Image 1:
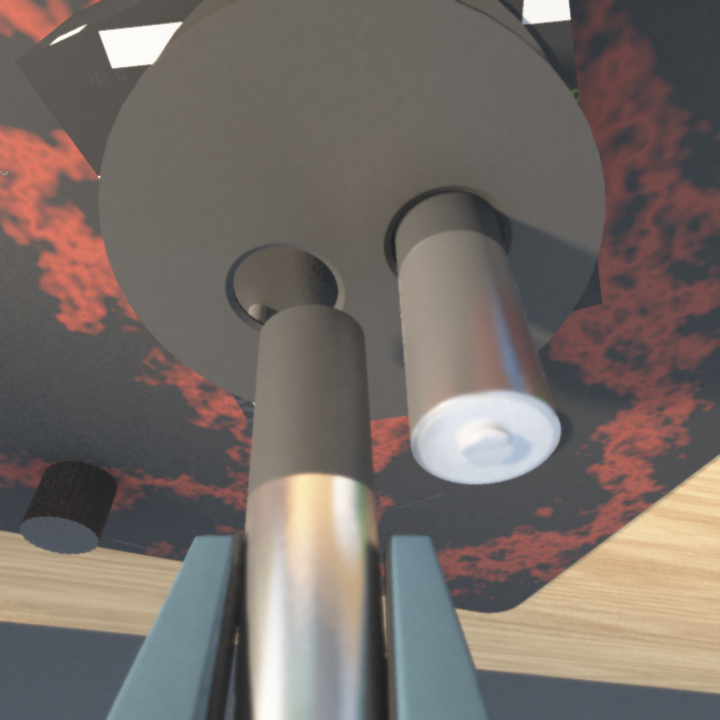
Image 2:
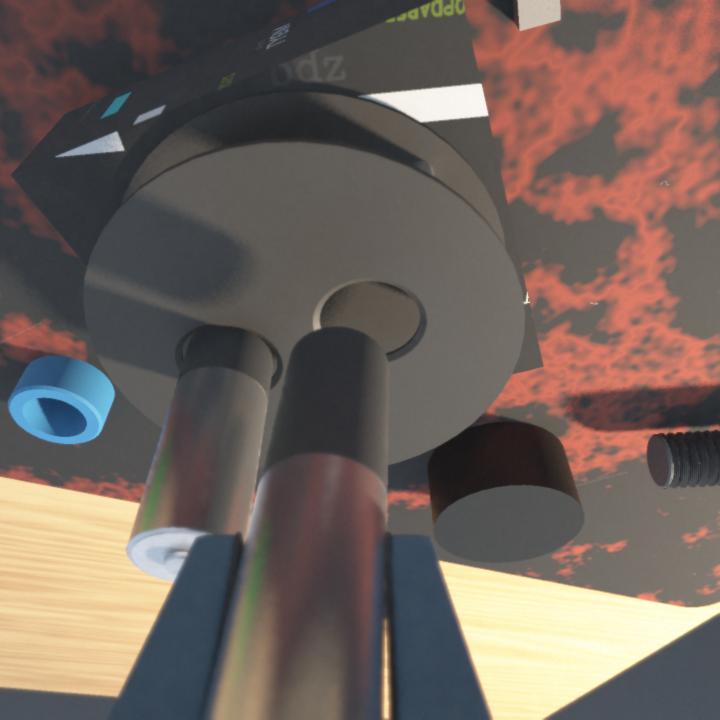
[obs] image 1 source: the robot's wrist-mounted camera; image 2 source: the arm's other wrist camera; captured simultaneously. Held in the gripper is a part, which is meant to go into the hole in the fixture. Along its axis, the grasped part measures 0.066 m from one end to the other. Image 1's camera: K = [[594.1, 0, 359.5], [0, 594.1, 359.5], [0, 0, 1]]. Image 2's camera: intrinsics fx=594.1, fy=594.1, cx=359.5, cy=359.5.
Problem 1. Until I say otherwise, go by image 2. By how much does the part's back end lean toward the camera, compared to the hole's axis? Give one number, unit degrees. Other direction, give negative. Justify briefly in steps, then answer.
If it were straight, the part would be seen about 45° from end-on
It's seen about 38° from end-on
Its back end leans 45 - 38 = 7° toward the camera, so its tip points away from the camera
Answer: 7
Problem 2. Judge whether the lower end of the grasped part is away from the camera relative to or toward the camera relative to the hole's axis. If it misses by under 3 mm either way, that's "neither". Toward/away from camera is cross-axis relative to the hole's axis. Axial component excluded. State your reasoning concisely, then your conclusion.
Image 2: tip at (338, 366), hole at (369, 324)
Image 1: tip at (312, 339), hole at (285, 293)
Let g be the gap along the axis, d the offset away from image 2's camera, and s the offset to the right in image 2
s ≈ -5.8 mm
In image 2 it looks 7.7 mm out along the axis: 0.65 g + 0.76 d + 0.03 s = 7.7
In image 1 it looks 7.1 mm out along the axis: 0.62 g - 0.77 d + 0.15 s = 7.1
Solving: g = 12.5 mm, d = -0.3 mm
Answer: neither
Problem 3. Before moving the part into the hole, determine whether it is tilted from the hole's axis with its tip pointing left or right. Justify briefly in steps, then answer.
Tip at (338, 366)
50 mm back along its center line: (306, 628)
If it were straight, that would be at (328, 653)
The difference has a component of 20.4 px left
At about 8.37 px/mm, that's 20.4 / 8.37 = 2.4 mm
Its back end leans asin(2.4 / 50) = 3° that way, so its tip points right
Answer: Right
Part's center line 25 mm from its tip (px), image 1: (312, 466)
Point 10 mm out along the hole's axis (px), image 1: (280, 328)
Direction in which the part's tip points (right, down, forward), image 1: [-0.05, -0.78, 0.62]
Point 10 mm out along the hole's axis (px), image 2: (370, 359)
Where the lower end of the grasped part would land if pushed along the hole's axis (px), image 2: (340, 322)
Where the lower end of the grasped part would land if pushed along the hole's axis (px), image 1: (316, 295)
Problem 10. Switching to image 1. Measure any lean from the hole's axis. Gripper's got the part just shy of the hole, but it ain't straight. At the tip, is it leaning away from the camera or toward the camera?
Toward
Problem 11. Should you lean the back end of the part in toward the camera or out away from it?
toward
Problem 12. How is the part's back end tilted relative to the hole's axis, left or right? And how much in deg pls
4° right
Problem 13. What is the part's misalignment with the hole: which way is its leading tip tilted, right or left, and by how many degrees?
Left, 4 degrees
